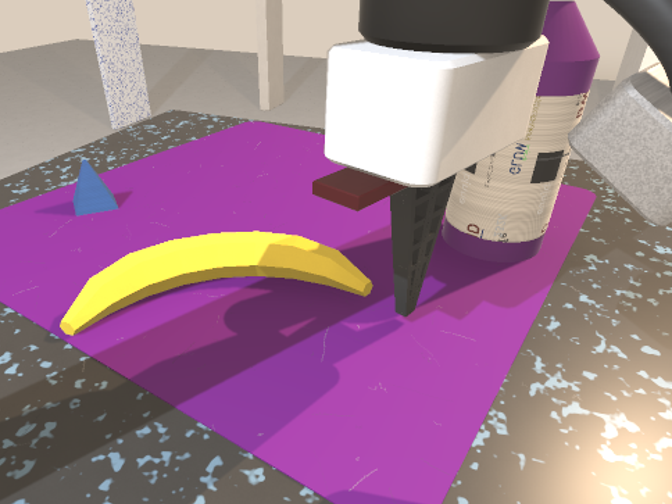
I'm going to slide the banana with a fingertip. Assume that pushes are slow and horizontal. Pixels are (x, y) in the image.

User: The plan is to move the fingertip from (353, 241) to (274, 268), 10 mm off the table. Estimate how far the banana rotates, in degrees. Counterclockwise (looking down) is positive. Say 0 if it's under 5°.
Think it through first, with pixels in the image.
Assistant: In the image, it goes mostly left.
The center of mass is at (219, 265).
The push's line passes below the center of mass.
Pushing left, below the center of mass, turns it clockwise.
Answer: -14
